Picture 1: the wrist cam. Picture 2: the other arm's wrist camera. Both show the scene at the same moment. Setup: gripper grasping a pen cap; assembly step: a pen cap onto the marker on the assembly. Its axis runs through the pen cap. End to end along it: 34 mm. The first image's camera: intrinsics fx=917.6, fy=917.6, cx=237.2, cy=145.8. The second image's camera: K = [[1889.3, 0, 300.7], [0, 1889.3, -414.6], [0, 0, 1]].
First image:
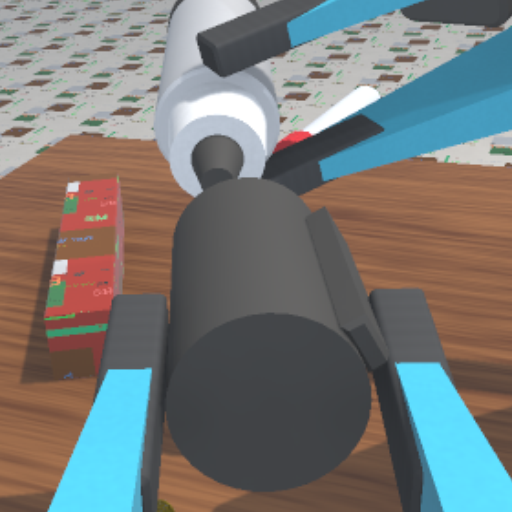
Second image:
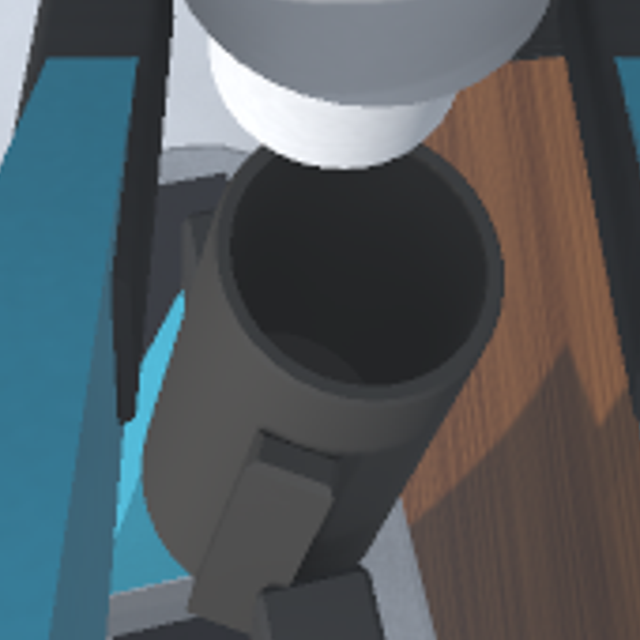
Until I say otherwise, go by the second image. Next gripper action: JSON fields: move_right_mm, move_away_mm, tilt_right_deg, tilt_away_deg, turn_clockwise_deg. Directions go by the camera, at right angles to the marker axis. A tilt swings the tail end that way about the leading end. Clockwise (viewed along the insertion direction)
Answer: {"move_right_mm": -4.1, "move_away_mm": 1.7, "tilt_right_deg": 4, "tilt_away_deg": 4, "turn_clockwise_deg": 0}
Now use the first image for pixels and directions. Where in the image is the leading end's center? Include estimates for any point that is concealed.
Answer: (246, 245)
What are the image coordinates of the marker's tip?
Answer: (217, 183)
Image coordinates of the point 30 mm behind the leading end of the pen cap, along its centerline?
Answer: (265, 379)
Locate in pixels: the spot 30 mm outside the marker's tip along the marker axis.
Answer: (218, 309)
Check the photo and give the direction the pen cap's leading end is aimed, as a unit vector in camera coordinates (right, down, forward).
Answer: [-0.05, -0.31, 0.95]
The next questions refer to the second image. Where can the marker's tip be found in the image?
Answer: (320, 117)
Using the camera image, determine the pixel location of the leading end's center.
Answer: (360, 254)
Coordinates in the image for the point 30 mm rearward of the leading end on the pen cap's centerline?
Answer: (274, 448)
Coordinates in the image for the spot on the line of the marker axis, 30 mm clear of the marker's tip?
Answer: (276, 325)
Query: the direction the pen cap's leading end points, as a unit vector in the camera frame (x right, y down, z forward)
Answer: [0.18, -0.70, -0.69]
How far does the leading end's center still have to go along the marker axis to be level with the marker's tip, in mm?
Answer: 11.9 mm
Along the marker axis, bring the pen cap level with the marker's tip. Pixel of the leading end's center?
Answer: (384, 164)
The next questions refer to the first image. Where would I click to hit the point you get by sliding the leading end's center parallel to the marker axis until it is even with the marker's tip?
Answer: (243, 201)
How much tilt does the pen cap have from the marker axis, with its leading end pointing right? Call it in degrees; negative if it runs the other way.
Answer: -2
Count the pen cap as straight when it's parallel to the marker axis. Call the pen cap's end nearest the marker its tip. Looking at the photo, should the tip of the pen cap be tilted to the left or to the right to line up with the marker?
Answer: To the right.
